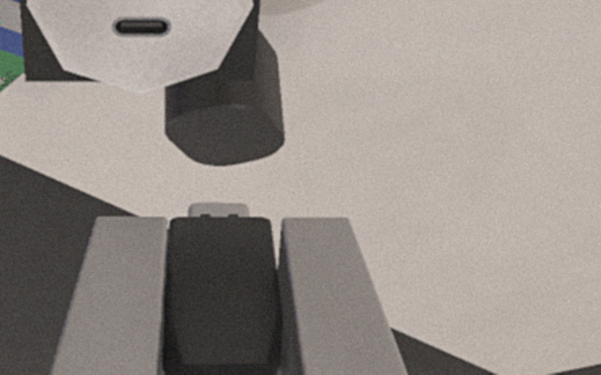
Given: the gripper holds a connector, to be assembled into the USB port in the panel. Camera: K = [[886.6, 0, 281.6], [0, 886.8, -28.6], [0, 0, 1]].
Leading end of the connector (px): (218, 209)
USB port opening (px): (141, 26)
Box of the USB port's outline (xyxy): [115, 19, 167, 34]
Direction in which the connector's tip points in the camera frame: [-0.08, -0.34, 0.94]
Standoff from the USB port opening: 36.1 mm
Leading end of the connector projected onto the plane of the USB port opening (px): (205, 54)
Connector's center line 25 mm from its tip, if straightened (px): (232, 373)

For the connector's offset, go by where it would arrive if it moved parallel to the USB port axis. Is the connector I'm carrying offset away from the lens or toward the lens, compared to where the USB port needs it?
It's offset away from the lens.

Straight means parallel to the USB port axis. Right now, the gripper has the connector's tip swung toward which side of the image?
Right

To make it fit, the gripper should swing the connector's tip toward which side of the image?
Left

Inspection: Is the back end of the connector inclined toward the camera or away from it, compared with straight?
The back end is inclined 10.2° toward the camera.

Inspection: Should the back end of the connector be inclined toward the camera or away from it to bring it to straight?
The back end should be inclined 10.2° away from the camera.

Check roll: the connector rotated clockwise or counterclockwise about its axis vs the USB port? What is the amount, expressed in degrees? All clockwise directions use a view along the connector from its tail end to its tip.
0.0°

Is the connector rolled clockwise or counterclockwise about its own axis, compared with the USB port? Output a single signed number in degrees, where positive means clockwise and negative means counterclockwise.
0.0

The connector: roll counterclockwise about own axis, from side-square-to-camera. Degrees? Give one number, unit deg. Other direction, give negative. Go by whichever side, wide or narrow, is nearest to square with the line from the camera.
-3.8
